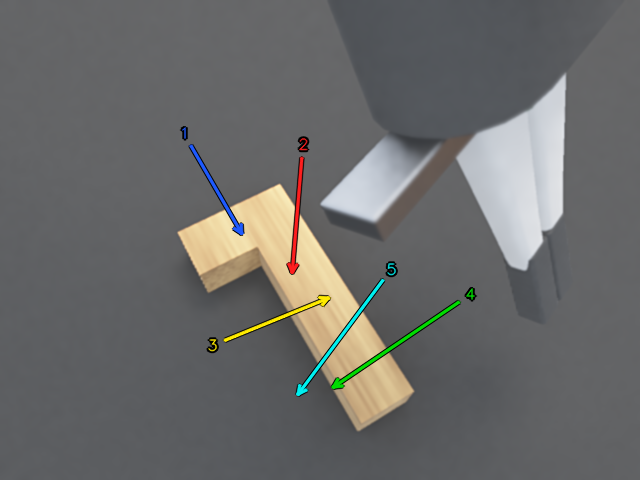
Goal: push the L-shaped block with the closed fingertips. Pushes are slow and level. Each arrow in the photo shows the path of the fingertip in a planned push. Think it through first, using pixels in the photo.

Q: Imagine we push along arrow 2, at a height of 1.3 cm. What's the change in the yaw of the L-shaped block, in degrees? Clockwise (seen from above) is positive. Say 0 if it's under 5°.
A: Center of mass: [296, 289]
Path: [301, 158] to [292, 272]
Looking along the push, its line passes 0.2 cm right of the center of mass.
The fingertip meets that side 57° from head-on, so it slides along it, and the force ends up right of the center of mass.
That turns it counterclockwise.
Answer: -24
